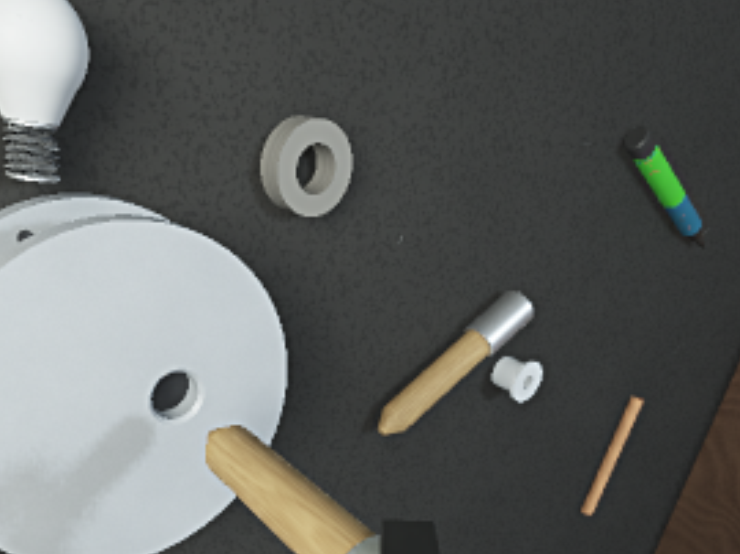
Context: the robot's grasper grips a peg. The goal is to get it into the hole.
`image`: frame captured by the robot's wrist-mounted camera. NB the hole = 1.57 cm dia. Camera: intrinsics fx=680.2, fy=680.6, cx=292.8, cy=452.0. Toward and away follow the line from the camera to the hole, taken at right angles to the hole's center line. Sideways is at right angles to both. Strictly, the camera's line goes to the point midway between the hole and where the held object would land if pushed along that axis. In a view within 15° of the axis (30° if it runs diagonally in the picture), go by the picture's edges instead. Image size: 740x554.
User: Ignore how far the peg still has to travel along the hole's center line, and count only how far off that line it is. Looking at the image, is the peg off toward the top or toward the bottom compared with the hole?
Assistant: It's off toward the bottom of the image.

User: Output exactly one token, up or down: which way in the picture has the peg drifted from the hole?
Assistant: down

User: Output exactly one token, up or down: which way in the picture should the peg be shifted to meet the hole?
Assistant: up
